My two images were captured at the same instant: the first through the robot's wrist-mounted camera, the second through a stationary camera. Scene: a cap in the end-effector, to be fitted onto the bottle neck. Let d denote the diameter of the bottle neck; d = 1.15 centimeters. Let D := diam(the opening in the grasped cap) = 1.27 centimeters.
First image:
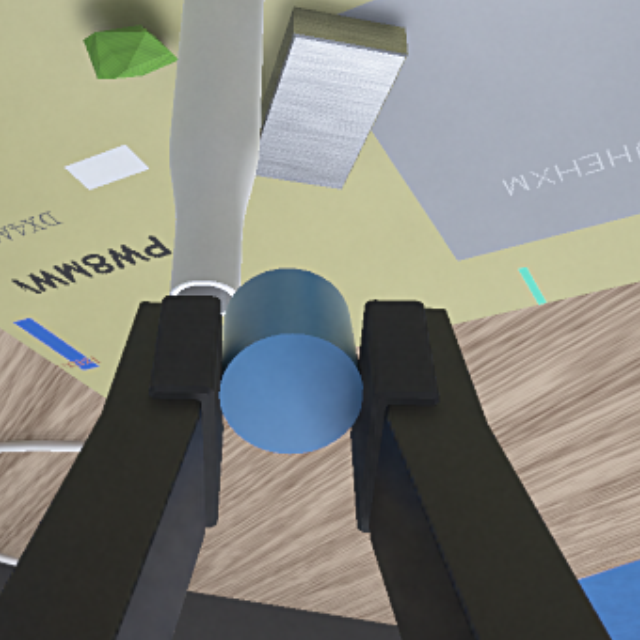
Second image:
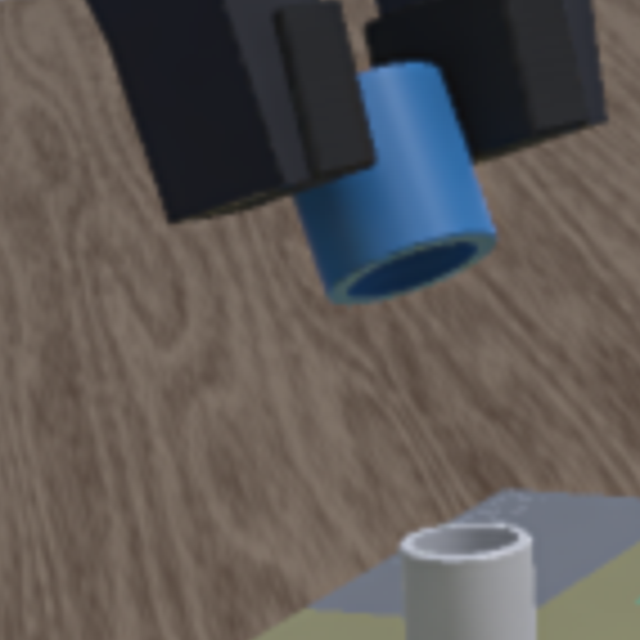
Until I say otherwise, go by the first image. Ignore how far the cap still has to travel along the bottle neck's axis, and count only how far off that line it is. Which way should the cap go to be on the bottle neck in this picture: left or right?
left

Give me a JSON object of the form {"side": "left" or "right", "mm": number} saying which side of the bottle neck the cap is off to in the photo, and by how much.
{"side": "right", "mm": 12.1}

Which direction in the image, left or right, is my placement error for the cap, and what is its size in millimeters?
Right, 12.1 mm

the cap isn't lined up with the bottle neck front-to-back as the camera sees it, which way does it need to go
back, away from the camera

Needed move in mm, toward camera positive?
-24.9 mm

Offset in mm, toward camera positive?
24.9 mm

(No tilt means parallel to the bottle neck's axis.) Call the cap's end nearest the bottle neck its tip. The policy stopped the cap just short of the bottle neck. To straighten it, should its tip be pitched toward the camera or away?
Its tip should be pitched toward the camera.

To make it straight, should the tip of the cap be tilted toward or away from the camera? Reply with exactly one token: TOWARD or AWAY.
TOWARD
